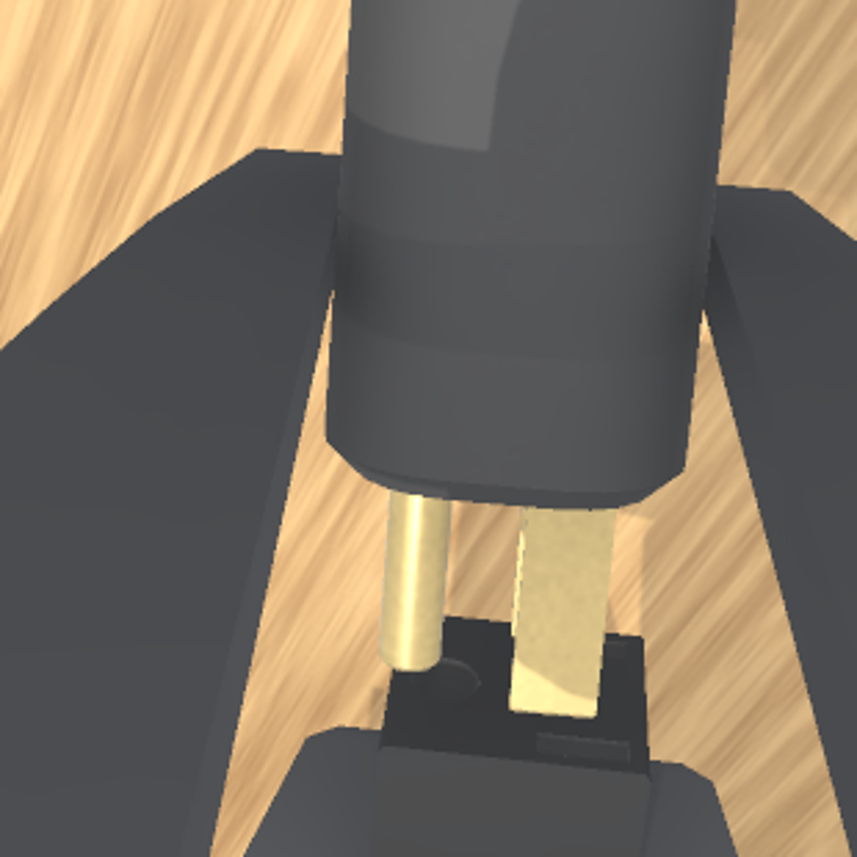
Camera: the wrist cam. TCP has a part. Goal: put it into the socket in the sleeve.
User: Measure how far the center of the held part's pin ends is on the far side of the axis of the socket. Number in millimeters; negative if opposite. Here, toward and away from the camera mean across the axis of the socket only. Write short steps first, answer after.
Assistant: Tip at (484, 668), socket at (518, 687)
Gap along the axis ≈ 3.3 mm
Pushed straight in, it lands at (481, 702)
Its miss has a component of 19.4 px closer to the camera
Scale that way ≈ 8.02 px/mm
Offset = 19.4 / 8.02 = 2.4 mm
So: -2.4

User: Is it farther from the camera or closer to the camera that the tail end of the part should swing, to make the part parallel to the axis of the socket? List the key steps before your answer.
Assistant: If it were straight, the part would be seen about 53° from end-on
It's seen about 65° from end-on
Its tail end leans 65 - 53 = 12° farther from the camera, so its tip points closer to the camera
So: Closer

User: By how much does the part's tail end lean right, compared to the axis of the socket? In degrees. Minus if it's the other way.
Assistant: -1
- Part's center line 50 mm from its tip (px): (540, 15)
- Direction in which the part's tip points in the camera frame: [-0.07, 0.97, 0.22]
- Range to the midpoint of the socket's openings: 13.7 cm
